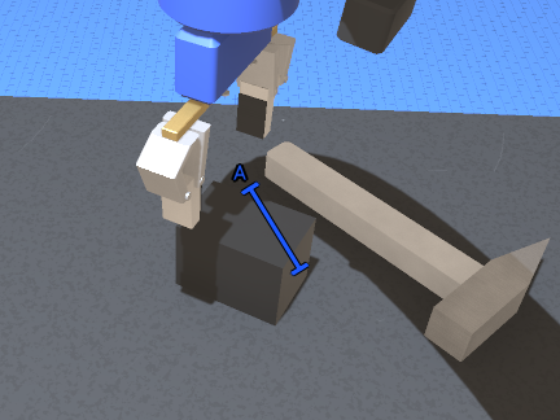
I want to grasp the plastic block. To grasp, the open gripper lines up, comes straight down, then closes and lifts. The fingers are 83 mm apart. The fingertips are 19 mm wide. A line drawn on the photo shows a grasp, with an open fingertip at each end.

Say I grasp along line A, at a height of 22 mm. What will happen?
A finger hits the plastic block on the way in.
